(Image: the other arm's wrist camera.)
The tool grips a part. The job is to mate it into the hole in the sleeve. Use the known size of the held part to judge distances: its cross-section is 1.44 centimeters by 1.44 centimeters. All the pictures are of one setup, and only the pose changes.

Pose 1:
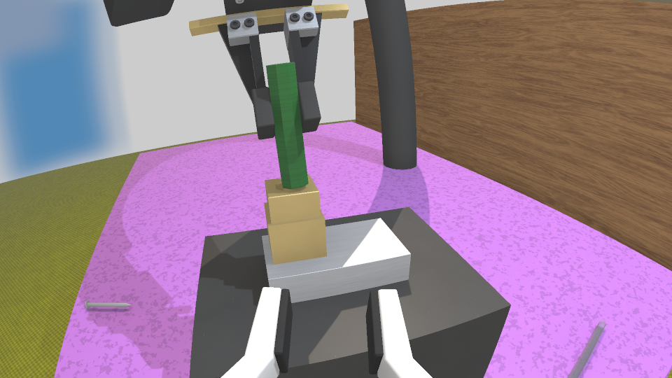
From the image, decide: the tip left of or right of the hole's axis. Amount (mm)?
right, 3 mm
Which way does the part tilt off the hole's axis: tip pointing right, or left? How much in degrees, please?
right, 3 degrees
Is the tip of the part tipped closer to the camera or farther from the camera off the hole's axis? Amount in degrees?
0 degrees
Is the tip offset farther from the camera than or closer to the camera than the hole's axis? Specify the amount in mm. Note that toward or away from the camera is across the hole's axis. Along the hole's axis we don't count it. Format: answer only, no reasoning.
closer, 4 mm
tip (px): (295,183)
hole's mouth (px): (290,185)

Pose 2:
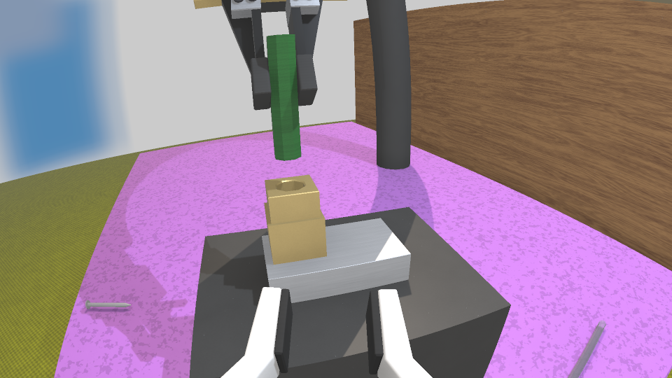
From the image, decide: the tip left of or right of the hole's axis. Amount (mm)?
0 mm
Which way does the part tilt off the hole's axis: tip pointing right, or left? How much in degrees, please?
0 degrees
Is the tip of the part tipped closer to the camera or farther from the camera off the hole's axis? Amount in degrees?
0 degrees
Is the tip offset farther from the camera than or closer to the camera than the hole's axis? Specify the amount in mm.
0 mm
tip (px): (287,156)
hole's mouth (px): (290,185)

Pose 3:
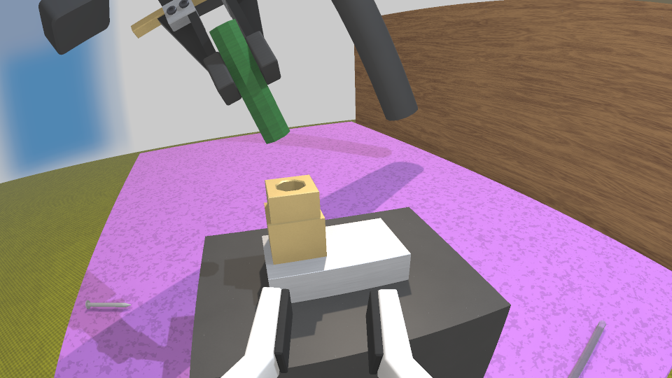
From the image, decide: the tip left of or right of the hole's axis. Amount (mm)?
left, 5 mm
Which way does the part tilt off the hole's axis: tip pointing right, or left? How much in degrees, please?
right, 22 degrees
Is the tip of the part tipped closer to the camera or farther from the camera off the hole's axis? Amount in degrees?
farther, 2 degrees
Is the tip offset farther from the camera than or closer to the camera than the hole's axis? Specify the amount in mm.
closer, 2 mm
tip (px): (277,136)
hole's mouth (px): (290,185)
